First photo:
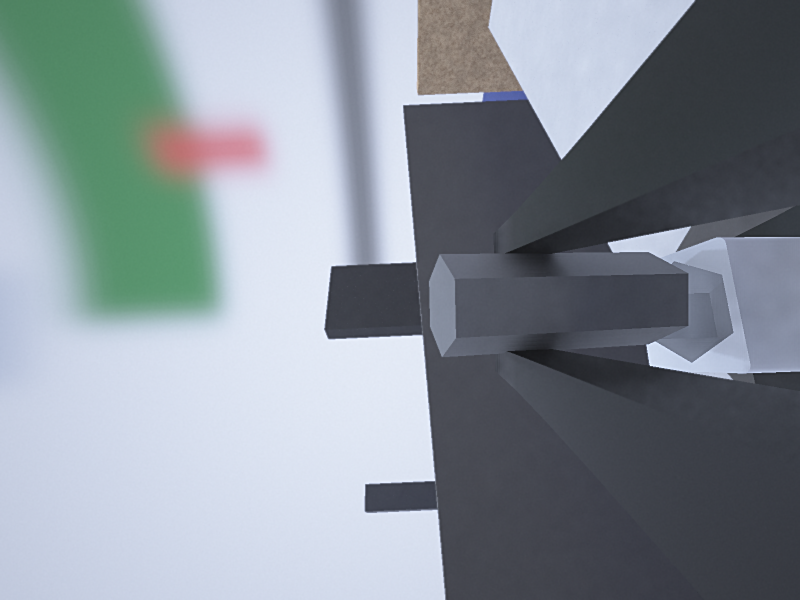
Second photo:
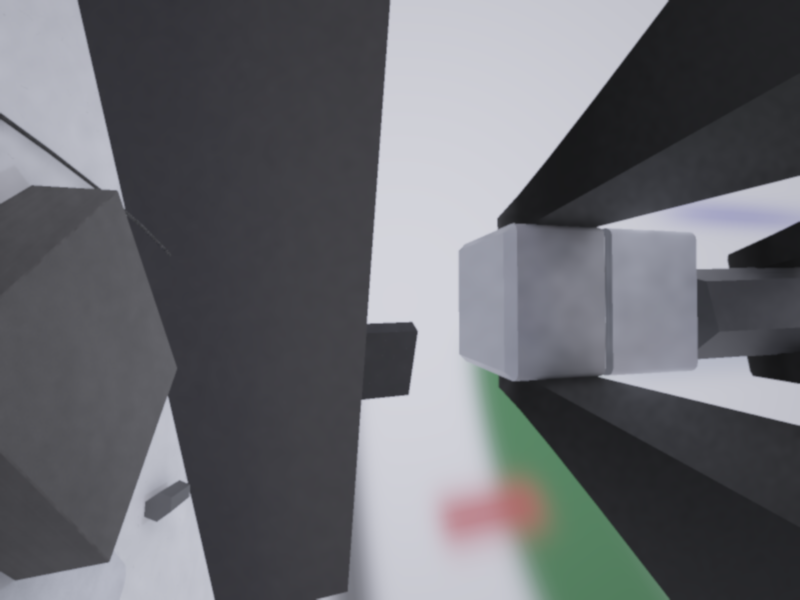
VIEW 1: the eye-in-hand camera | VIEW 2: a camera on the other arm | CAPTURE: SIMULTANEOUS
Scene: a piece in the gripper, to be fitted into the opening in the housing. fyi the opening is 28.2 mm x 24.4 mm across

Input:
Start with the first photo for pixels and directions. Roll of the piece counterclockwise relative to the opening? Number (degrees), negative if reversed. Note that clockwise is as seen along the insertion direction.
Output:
-12.0

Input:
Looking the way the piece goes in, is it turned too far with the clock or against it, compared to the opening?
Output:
With it

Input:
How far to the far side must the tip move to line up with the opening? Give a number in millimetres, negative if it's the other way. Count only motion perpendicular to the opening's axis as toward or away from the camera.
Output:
0.2

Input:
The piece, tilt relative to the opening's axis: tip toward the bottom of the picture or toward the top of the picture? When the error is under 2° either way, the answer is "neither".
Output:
neither

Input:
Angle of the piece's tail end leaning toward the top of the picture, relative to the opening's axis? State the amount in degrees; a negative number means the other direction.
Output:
-1.1

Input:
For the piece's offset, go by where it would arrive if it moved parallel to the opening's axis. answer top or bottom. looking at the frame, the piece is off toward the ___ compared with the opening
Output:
top

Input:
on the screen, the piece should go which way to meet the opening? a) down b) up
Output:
a

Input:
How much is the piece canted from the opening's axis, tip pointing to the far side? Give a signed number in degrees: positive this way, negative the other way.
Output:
5.2

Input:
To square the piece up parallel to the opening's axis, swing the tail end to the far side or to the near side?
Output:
far side
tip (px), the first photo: [648, 298]
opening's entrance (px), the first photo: [682, 310]
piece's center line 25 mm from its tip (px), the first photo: [565, 301]
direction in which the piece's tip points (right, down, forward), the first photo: [0.99, -0.03, 0.16]
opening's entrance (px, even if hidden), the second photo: [640, 301]
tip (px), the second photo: [673, 313]
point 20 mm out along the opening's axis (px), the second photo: [699, 301]
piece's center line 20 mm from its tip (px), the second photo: [737, 311]
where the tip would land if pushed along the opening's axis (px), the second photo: [643, 314]
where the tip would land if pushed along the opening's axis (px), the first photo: [682, 297]

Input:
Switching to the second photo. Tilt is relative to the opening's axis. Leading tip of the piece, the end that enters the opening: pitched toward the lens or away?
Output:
Away

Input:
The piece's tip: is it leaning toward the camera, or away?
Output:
away

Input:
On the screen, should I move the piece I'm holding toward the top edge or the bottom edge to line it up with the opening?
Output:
top

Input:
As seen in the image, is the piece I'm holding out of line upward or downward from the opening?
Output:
downward
